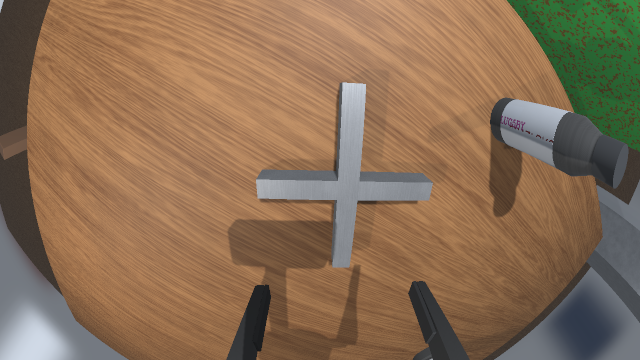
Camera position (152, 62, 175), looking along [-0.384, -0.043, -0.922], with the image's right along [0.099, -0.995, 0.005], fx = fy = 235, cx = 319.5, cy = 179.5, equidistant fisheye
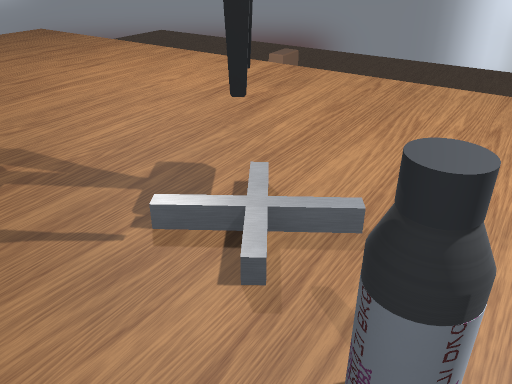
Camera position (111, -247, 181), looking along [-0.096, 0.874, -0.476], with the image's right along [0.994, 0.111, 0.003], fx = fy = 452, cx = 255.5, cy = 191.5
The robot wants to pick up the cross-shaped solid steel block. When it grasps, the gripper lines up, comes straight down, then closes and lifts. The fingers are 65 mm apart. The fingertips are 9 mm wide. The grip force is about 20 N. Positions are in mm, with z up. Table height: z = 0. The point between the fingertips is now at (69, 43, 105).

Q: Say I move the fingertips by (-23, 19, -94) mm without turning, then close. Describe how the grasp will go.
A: A finger hits the cross-shaped solid steel block on the way in.

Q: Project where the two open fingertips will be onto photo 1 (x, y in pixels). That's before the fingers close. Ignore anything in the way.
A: (267, 219) and (344, 220)

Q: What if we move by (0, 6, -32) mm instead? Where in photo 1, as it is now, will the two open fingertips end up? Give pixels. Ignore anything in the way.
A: (268, 246) and (383, 246)

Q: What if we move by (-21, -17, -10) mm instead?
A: (304, 304) and (418, 297)
